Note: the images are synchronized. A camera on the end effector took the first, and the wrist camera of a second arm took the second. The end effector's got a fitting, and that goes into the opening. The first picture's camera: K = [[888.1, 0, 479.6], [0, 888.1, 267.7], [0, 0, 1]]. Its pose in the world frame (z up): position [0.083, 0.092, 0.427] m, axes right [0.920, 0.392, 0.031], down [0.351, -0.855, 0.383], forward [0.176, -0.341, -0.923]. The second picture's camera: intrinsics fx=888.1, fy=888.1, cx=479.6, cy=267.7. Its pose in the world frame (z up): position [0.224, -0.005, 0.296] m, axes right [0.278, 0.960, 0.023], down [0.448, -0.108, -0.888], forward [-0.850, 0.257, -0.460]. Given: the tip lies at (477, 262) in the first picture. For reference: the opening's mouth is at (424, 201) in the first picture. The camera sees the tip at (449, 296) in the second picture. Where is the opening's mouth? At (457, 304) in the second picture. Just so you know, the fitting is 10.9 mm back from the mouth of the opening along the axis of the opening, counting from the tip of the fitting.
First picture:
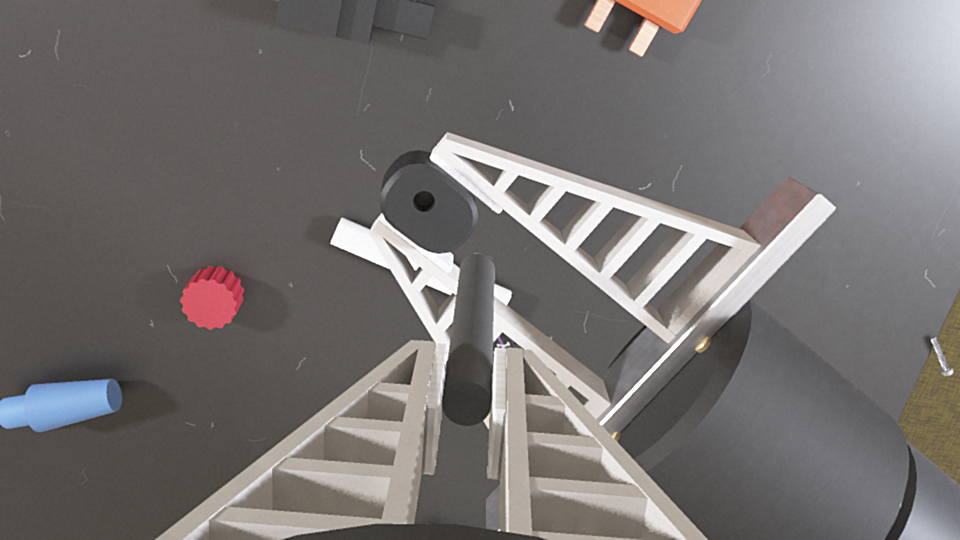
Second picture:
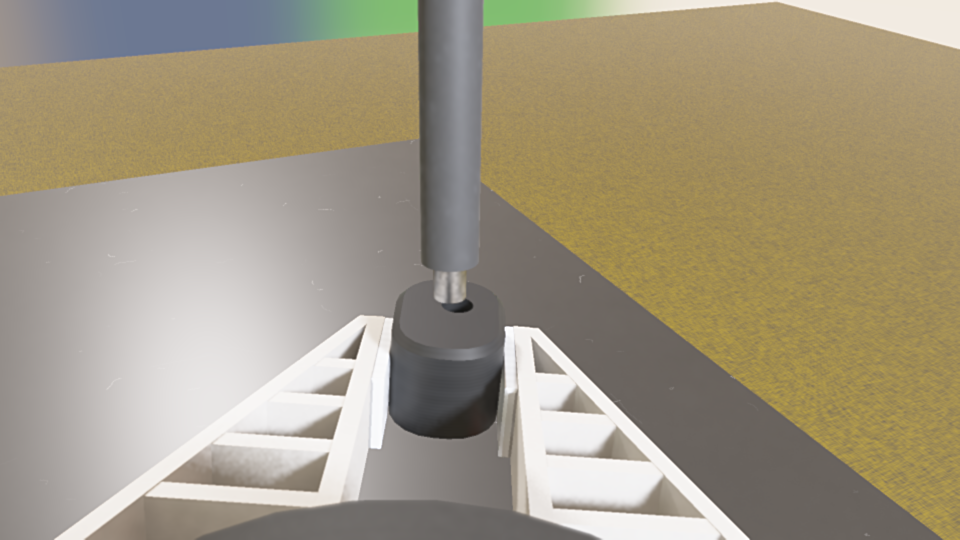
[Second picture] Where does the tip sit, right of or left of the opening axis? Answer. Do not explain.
Left

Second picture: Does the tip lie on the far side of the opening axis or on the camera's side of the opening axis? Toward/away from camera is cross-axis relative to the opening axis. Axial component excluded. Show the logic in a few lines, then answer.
The second picture: tip at (449, 296), opening at (457, 304)
The first picture: tip at (477, 262), opening at (424, 201)
Let g be the gap along the axis, d the offset away from the second picture's camera, and s the offset to the right in the second picture
s ≈ -1.3 mm
In the second picture it looks 1.1 mm out along the axis: 0.87 g + 0.5 d = 1.1
In the first picture it looks 14.4 mm out along the axis: 0.27 g - 0.62 d - 0.73 s = 14.4
Solving: g = 11.0 mm, d = -16.9 mm
So: Camera's side

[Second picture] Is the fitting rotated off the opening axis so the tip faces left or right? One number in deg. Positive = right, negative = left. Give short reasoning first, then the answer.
Tip at (449, 296)
30 mm back along its center line: (450, 82)
If it were straight, that would be at (465, 87)
The difference has a component of 15.6 px left
At about 7.96 px/mm, that's 15.6 / 7.96 = 2.0 mm
Its tail end leans asin(2.0 / 30) = 4° that way, so its tip points right
So: 4

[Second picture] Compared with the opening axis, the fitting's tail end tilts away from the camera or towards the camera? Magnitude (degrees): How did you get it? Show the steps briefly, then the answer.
Tip at (449, 296)
30 mm back along its center line: (450, 82)
If it were straight, that would be at (465, 87)
The difference has a component of 4.5 px away from the camera
At about 2.22 px/mm, that's 4.5 / 2.22 = 2.0 mm
Its tail end leans asin(2.0 / 30) = 4° that way, so its tip points towards the camera
So: Away, 4 degrees
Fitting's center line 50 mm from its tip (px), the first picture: (470, 356)
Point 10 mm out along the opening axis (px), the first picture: (424, 213)
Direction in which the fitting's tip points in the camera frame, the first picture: [0.03, -0.35, 0.94]
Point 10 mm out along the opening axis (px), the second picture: (461, 250)
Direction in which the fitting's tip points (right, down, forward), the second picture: [-0.02, 0.92, 0.40]
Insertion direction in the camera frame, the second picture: [-0.08, 0.88, 0.46]
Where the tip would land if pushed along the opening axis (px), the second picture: (444, 361)
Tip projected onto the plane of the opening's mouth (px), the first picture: (475, 247)

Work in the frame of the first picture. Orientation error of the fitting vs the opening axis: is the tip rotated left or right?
Right

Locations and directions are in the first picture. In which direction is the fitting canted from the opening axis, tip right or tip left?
Right
